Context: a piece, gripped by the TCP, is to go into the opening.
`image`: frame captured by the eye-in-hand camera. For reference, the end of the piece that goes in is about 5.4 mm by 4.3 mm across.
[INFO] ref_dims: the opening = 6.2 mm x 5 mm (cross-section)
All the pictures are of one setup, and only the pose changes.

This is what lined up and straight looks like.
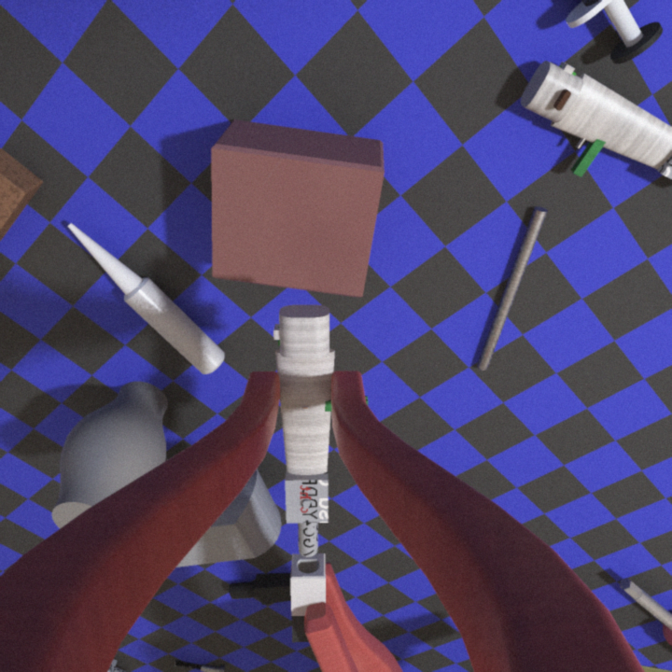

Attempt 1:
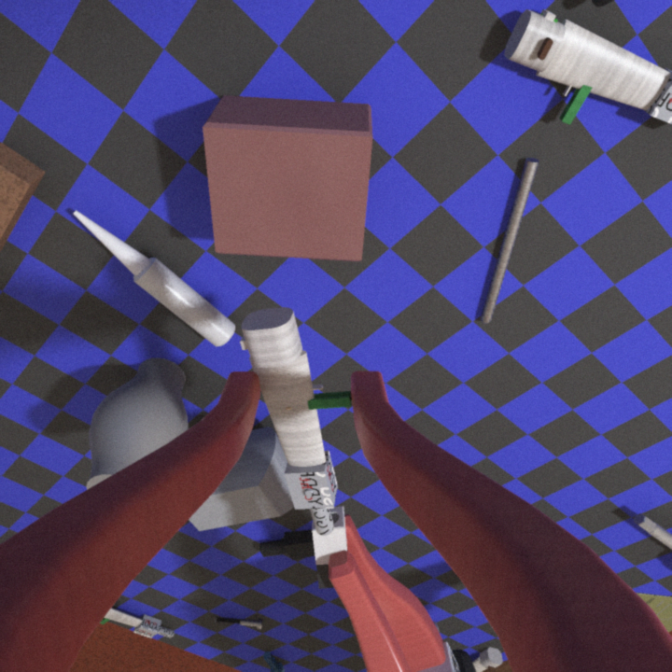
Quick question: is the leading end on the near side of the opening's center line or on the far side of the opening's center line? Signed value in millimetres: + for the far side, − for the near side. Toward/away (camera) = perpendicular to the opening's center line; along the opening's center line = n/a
-5

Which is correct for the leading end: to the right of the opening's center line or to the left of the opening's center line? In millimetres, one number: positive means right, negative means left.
-1

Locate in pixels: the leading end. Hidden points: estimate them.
(325, 528)

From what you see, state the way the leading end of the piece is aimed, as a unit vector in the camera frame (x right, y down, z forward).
[0.18, 0.86, 0.48]

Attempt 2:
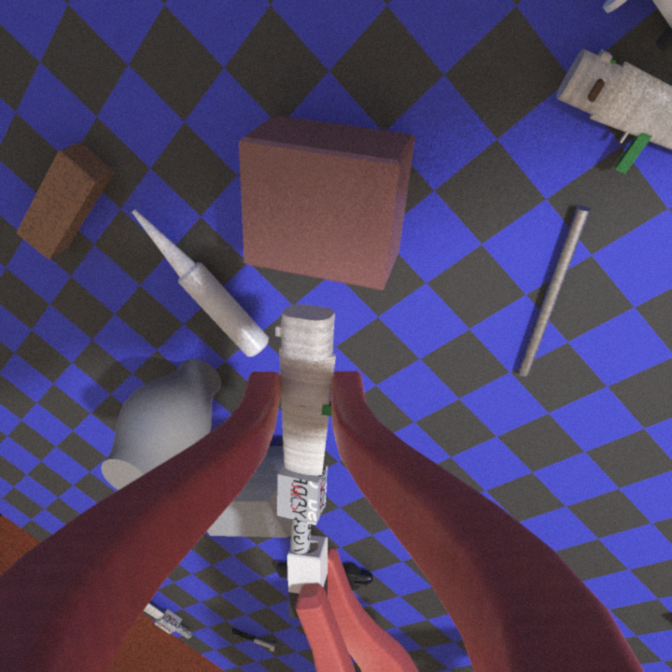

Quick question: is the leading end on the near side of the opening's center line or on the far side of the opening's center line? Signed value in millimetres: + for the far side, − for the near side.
-5

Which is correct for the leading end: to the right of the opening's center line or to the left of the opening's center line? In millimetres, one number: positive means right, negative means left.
-2

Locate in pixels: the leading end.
(300, 547)

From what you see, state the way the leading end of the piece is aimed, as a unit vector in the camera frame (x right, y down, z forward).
[-0.05, 0.93, 0.36]
